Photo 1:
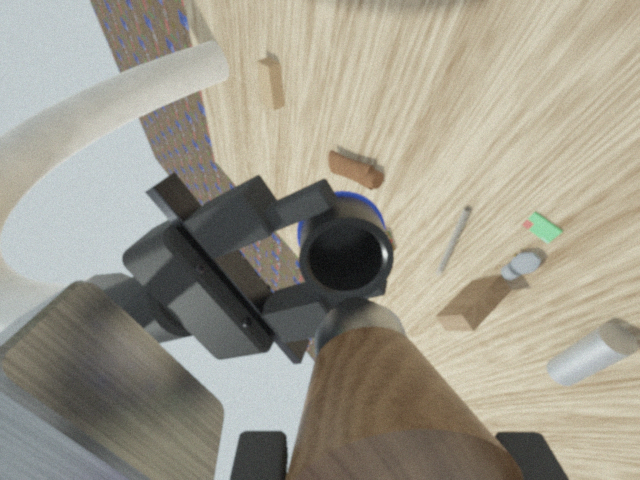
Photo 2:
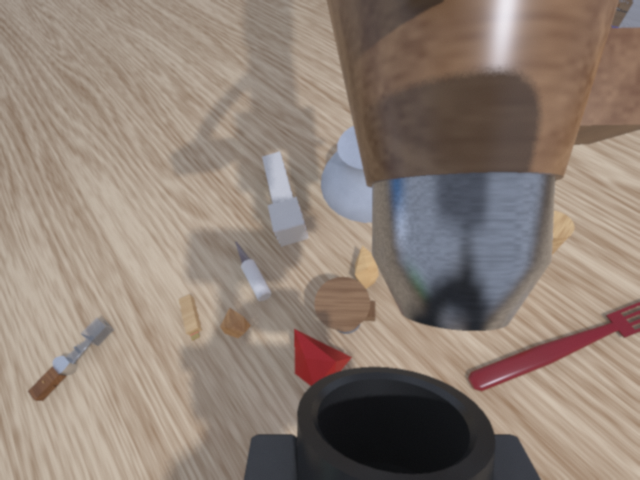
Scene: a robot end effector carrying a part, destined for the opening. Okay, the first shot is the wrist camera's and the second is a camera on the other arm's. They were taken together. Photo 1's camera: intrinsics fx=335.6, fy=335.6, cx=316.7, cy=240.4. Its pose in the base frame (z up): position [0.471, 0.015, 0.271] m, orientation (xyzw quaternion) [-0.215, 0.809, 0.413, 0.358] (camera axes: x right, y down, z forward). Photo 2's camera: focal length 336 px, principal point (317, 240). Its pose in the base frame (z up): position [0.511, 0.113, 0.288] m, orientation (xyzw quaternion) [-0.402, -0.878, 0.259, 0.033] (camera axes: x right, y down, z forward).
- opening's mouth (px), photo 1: (346, 261)
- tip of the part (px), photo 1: (354, 318)
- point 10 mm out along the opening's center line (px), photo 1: (349, 277)
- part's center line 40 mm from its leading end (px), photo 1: (384, 444)
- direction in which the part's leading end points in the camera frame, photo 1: [-0.05, -0.41, 0.91]
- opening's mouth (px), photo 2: (390, 411)
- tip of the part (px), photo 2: (452, 314)
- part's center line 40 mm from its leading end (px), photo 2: (458, 53)
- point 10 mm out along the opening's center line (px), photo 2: (391, 357)
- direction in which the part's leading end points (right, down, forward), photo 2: [0.00, 1.00, 0.07]
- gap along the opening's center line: 19 mm
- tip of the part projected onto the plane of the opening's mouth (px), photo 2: (447, 426)
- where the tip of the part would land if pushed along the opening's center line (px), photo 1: (348, 284)
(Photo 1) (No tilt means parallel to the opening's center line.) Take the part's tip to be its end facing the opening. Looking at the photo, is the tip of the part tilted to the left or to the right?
To the left.
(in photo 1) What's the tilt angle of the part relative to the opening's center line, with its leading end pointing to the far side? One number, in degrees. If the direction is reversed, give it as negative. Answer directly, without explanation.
1
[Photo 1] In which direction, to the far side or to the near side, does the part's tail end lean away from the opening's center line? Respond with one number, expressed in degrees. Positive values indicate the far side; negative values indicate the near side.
-1
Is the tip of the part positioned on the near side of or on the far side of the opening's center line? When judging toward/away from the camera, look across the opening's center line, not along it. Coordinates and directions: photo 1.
far side
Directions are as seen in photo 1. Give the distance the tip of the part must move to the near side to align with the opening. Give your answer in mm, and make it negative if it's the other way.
9
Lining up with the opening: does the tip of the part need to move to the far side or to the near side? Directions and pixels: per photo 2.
far side
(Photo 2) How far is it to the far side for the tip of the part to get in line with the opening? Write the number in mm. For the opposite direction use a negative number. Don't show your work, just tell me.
1
